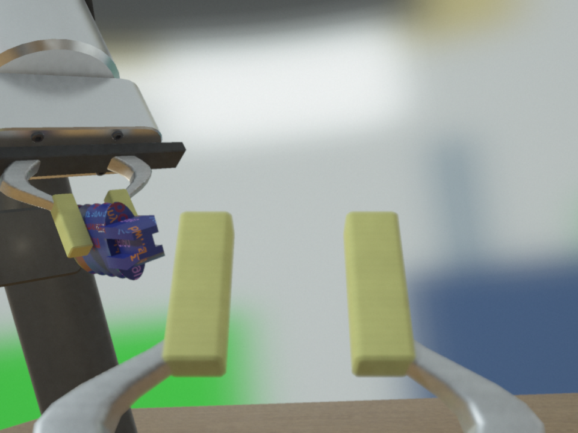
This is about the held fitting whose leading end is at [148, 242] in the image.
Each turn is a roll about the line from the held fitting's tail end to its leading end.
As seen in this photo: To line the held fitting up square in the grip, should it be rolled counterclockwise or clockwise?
Clockwise

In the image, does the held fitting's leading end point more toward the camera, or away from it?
Toward

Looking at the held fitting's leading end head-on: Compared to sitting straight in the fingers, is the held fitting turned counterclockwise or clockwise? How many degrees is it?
10° counterclockwise

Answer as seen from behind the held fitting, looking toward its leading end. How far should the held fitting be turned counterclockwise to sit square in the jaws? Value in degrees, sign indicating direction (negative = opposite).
10
